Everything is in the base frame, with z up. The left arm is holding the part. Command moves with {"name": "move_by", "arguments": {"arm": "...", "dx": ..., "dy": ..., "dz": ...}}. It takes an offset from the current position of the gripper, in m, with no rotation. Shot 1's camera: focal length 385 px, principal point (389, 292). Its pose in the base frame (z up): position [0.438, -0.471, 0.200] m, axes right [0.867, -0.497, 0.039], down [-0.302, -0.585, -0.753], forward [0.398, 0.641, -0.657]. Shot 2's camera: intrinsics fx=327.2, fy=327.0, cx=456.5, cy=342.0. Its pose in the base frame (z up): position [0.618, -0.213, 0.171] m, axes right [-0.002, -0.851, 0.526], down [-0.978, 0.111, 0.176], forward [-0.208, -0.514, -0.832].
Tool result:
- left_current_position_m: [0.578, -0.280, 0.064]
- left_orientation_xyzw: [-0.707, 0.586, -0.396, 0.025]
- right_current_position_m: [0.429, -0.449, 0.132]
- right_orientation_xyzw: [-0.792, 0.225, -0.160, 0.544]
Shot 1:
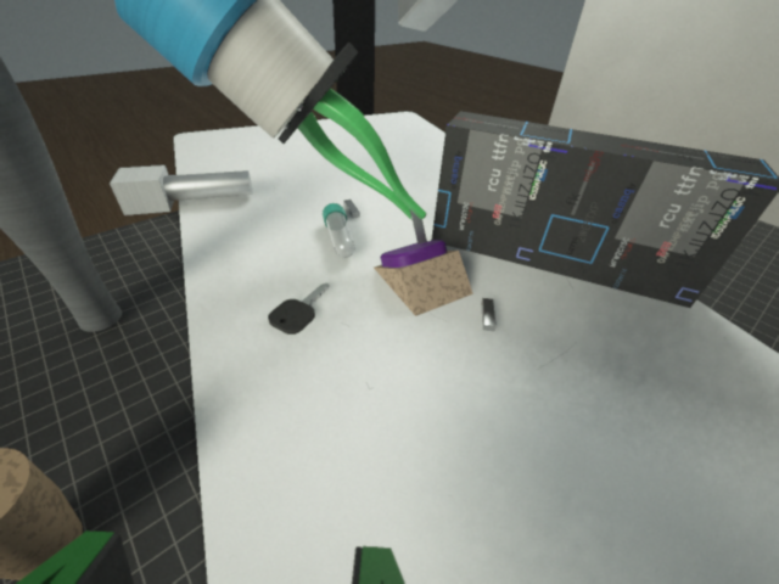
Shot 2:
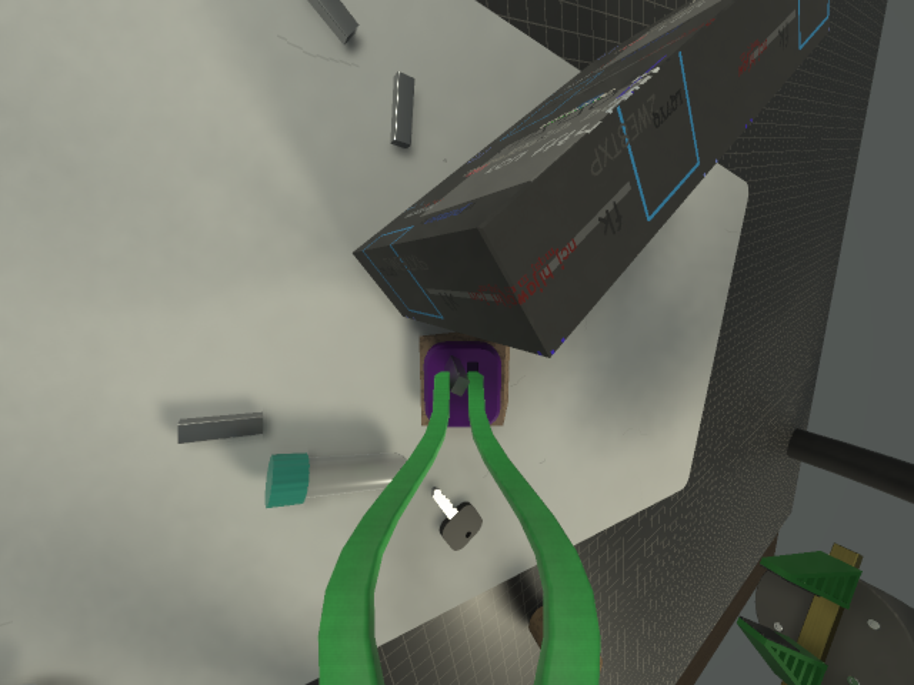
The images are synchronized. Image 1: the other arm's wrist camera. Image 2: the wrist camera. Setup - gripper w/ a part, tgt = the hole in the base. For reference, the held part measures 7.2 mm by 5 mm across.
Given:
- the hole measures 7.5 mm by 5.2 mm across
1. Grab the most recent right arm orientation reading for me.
[-0.792, 0.225, -0.160, 0.544]
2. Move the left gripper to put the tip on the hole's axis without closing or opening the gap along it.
{"name": "move_by", "arguments": {"arm": "left", "dx": -0.003, "dy": -0.008, "dz": 0.005}}
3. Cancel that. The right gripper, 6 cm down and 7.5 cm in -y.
{"name": "move_by", "arguments": {"arm": "right", "dx": 0.000, "dy": -0.075, "dz": -0.060}}
